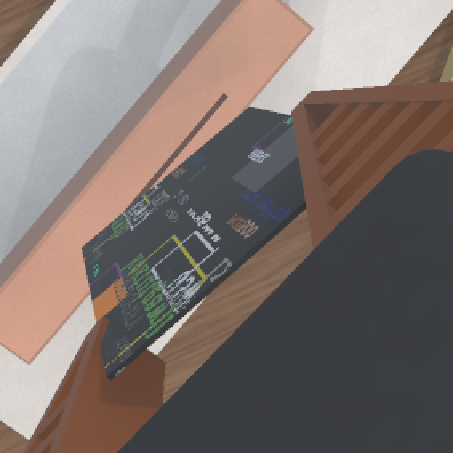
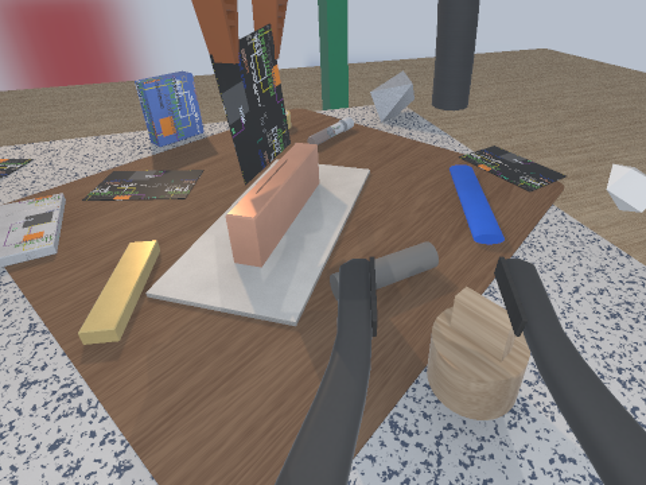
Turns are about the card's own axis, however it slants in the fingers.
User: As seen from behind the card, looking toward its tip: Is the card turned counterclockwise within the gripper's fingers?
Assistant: No

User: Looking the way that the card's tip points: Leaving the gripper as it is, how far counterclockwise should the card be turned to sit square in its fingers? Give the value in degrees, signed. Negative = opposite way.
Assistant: 12
